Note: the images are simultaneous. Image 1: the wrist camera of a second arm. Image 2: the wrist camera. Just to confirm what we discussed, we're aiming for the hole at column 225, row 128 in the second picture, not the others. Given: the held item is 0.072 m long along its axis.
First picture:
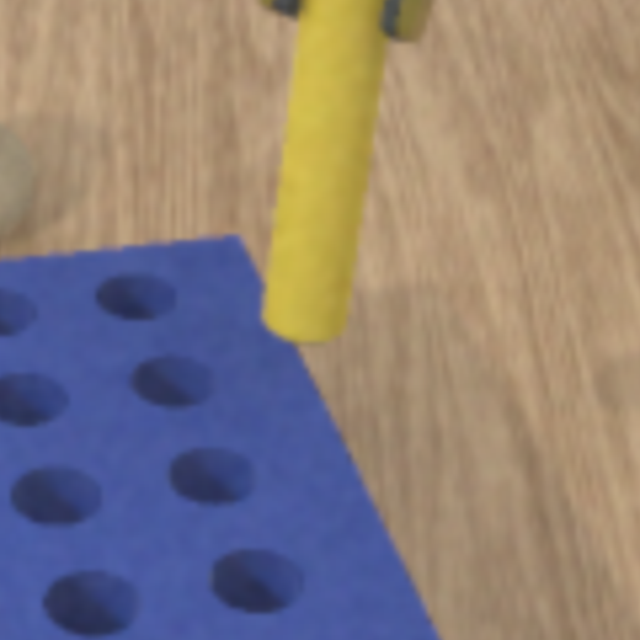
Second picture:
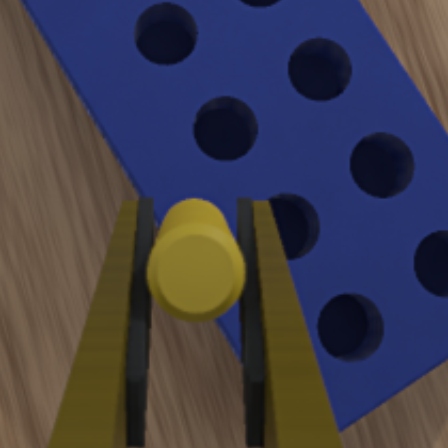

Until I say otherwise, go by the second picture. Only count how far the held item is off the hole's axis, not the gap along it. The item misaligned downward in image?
Yes

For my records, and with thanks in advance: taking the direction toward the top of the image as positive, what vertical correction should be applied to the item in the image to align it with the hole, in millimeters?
+18.6 mm

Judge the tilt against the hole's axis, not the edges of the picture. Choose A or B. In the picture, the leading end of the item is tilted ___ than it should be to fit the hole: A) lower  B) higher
B

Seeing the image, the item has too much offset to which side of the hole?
The left
